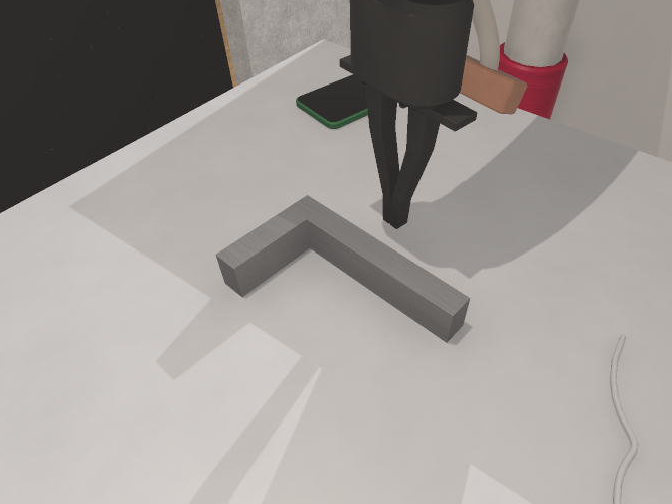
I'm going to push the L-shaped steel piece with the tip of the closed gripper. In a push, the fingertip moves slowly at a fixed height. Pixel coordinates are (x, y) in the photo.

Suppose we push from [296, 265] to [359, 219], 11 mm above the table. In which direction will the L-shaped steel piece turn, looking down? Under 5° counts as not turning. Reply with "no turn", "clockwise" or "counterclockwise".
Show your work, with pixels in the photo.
In the photo, it goes mostly right.
The center of mass is at [339, 260]. Projected to the push's height, it's at [340, 264].
The push's line passes above the center of mass.
Pushing right, above the center of mass, turns it clockwise.
Answer: clockwise
